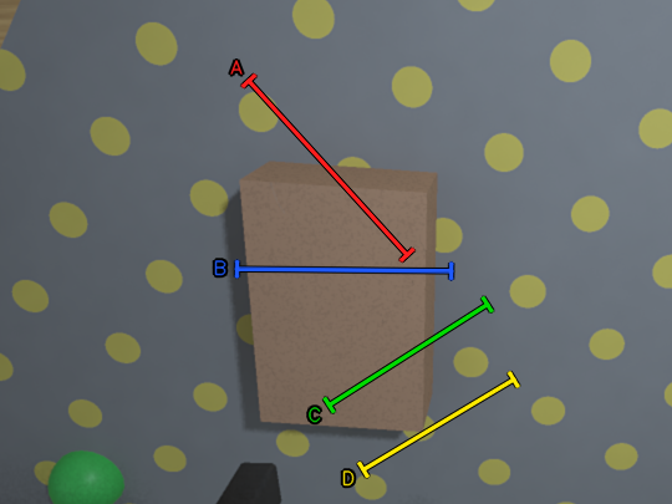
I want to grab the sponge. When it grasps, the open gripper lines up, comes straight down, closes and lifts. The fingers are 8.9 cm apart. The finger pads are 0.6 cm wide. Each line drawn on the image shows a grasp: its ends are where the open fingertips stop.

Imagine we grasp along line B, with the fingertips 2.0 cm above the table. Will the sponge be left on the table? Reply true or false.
false
